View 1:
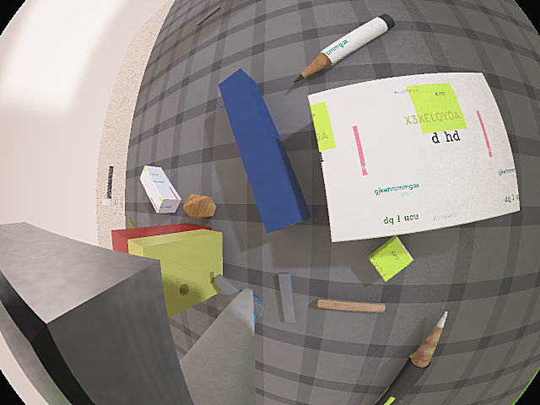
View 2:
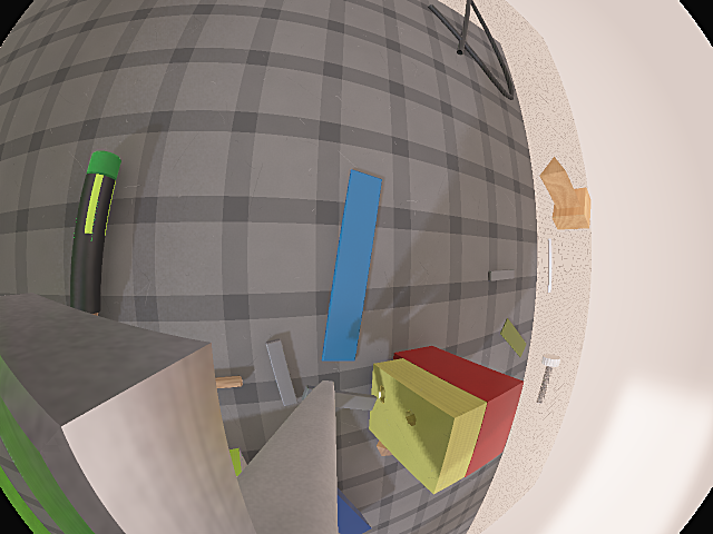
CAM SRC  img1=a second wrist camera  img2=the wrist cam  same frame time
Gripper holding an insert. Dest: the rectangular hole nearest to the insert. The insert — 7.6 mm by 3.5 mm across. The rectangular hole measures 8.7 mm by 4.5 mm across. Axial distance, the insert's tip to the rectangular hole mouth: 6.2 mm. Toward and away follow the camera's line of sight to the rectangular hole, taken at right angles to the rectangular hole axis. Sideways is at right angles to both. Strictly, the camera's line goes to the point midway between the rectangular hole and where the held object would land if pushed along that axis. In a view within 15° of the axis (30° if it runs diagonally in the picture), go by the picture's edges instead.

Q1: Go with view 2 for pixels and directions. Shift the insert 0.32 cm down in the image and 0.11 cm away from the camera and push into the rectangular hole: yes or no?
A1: No. That move goes the wrong way. Tilt the insert's back end 15° down in the image and 12° away from the camera, pivoting on its tip. Move the insert 0.32 cm up in the image and 0.11 cm away from the camera. Then slide it straight in.
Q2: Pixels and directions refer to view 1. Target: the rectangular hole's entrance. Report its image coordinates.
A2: (212, 277)
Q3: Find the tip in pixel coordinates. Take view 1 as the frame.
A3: (216, 278)
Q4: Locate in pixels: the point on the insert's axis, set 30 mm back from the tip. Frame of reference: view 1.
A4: (254, 305)
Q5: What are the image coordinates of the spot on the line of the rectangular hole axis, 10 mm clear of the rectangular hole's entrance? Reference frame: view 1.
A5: (224, 282)
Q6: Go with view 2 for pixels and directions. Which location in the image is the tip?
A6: (373, 402)
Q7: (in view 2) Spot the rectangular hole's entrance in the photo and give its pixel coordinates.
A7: (382, 394)
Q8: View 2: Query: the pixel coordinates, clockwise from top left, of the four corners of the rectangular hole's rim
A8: (380, 385), (384, 389), (383, 403), (379, 399)
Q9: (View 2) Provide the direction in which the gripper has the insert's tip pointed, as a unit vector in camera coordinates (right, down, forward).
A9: [0.84, 0.35, 0.42]
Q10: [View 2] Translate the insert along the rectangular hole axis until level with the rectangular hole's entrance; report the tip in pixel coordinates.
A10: (384, 400)
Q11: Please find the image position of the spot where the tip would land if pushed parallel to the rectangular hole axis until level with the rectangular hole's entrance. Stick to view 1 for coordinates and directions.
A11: (209, 276)
